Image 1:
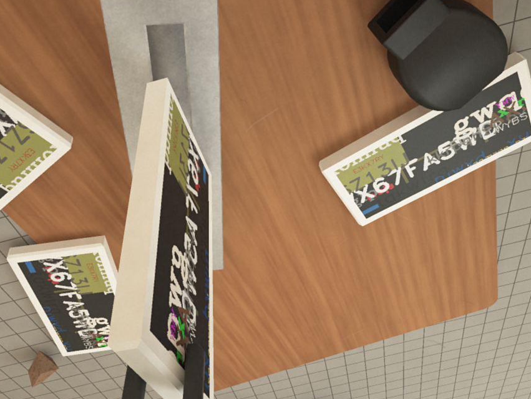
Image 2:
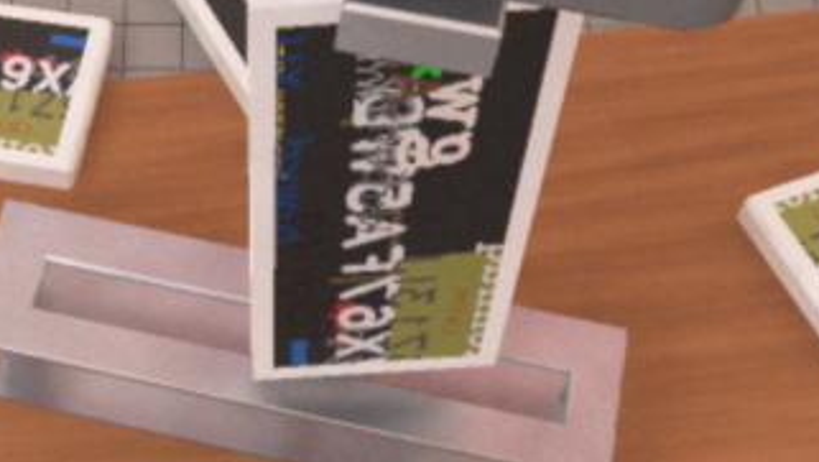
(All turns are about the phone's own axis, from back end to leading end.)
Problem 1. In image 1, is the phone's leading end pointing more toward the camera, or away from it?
away

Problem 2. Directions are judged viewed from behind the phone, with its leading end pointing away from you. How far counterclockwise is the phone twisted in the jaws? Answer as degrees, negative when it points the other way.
16

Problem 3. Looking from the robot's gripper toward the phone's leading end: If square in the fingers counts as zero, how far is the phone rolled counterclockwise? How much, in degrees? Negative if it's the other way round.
16
